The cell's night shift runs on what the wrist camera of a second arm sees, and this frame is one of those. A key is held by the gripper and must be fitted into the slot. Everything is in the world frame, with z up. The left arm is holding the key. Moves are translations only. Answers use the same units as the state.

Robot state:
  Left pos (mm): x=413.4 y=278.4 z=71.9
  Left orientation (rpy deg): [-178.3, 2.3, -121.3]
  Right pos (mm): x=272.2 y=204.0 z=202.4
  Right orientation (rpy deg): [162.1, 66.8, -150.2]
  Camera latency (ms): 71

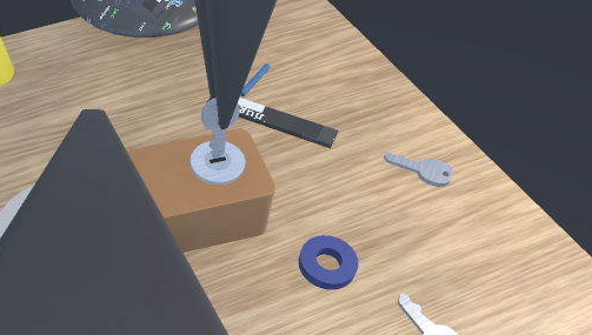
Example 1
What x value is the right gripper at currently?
272.2 mm
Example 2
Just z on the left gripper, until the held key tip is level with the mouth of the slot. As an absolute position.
x=413.4 y=278.4 z=69.0
